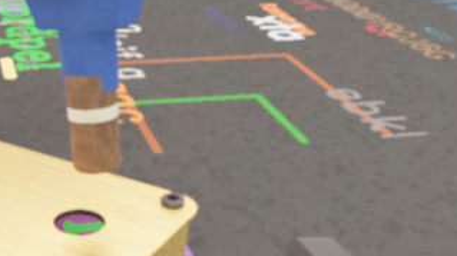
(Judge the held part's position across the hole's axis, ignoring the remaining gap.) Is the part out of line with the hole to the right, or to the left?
right

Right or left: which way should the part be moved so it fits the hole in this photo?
left

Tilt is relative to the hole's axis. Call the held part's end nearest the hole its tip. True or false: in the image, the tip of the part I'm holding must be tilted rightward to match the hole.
False

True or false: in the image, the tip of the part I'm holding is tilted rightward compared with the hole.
True

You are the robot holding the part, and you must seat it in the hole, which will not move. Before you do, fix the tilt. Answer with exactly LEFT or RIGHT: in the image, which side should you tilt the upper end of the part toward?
RIGHT

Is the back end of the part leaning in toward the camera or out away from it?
away

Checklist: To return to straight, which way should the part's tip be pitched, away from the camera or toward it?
The tip should be pitched 7° away from the camera.

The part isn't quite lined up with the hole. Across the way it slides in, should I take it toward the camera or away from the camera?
toward
